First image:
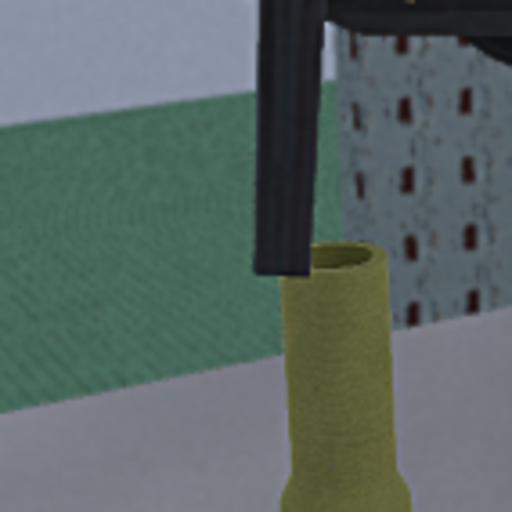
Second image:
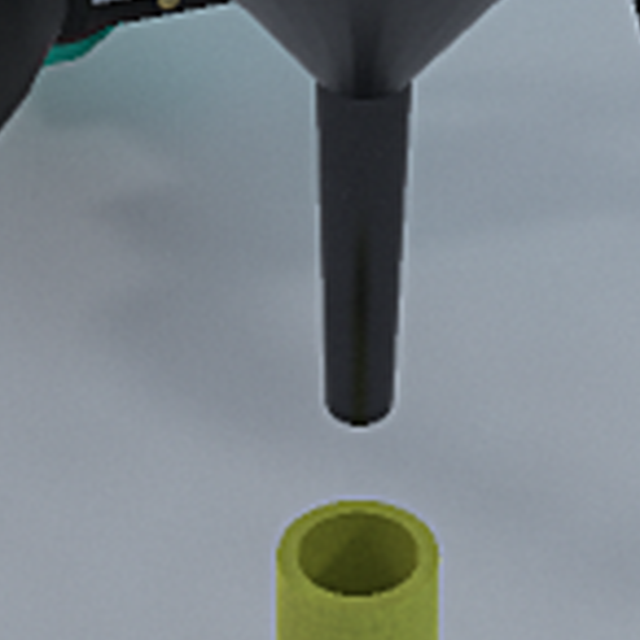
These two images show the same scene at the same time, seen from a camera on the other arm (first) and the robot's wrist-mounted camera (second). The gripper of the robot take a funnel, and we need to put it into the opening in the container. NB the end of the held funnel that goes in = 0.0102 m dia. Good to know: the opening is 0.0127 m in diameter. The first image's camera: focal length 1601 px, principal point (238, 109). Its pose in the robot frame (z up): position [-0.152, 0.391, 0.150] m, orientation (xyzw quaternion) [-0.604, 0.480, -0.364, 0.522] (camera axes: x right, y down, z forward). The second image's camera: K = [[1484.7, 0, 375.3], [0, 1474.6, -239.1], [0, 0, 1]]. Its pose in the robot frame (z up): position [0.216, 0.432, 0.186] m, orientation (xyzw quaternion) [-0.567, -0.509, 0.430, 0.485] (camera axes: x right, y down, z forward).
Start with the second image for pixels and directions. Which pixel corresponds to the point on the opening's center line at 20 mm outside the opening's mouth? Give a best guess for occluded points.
(359, 375)

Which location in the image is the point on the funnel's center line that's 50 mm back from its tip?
(364, 49)

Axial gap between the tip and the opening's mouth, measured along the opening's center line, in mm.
3.6 mm

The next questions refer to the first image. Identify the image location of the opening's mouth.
(333, 256)

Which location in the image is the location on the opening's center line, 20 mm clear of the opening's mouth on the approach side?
(326, 128)

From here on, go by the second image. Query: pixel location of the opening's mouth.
(358, 552)

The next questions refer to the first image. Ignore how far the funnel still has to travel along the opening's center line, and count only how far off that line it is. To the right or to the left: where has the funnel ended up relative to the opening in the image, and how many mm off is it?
To the left, 7.7 mm

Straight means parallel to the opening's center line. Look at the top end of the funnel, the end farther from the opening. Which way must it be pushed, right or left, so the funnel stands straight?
Left

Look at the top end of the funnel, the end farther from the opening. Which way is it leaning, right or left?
Right

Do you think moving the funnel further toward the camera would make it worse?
Yes

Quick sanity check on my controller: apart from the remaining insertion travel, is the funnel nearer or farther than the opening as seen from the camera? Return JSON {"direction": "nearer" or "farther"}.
{"direction": "nearer"}

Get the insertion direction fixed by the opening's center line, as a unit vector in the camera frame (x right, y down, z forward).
[0.06, 0.98, 0.19]

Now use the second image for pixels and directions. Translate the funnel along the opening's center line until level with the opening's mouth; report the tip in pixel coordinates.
(359, 425)

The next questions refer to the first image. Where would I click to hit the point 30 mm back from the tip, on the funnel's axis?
(289, 62)

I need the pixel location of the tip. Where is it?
(281, 275)

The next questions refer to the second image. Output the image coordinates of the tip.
(359, 397)

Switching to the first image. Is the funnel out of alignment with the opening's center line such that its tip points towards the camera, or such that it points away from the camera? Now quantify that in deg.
towards, 15.3°

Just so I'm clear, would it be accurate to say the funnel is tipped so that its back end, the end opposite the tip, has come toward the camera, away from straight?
No

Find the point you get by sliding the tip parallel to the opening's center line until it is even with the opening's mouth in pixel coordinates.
(283, 300)

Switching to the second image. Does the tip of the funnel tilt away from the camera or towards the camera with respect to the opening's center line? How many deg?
away, 16.1°
